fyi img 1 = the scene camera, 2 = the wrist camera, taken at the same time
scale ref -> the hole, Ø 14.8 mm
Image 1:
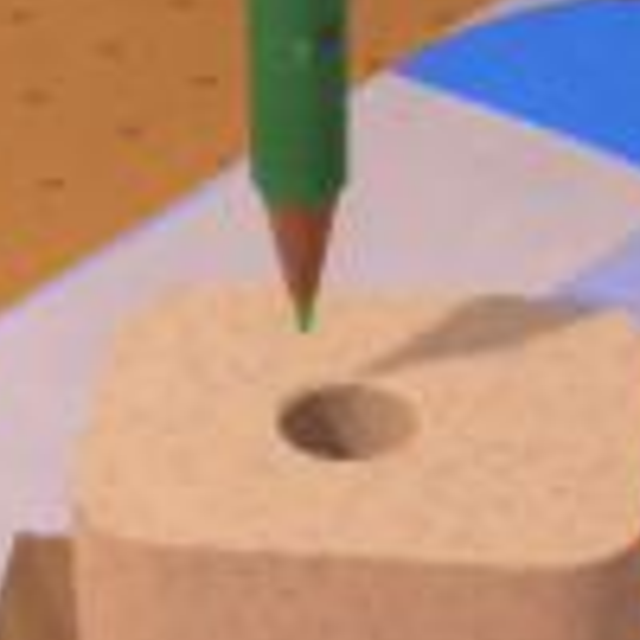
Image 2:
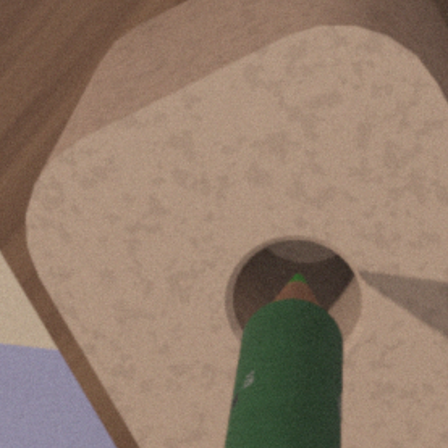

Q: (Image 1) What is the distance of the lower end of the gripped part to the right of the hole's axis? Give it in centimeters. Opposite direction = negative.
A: -0.5
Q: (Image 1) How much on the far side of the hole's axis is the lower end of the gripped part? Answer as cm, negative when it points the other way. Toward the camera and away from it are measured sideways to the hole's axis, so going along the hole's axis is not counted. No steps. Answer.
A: +0.4
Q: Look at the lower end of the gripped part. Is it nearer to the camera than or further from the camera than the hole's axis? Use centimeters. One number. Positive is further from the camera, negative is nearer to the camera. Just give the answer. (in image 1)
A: +0.4
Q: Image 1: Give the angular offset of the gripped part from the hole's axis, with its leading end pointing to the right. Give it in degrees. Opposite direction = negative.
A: 0.0
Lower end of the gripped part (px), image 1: (303, 330)
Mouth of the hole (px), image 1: (350, 416)
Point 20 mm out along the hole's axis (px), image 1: (348, 256)
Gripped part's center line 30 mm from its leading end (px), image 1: (298, 79)
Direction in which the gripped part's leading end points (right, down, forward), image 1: [0.02, 0.78, 0.62]
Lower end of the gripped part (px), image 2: (298, 278)
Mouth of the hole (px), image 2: (296, 303)
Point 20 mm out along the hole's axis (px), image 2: (290, 375)
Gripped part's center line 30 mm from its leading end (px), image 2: (287, 395)
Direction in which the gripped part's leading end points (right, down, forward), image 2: [0.03, -0.25, 0.97]
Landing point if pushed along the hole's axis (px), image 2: (301, 251)
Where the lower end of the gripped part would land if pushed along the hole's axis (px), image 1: (305, 396)
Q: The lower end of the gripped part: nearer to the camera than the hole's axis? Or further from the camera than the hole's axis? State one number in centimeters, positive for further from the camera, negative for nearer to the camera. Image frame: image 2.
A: -0.6
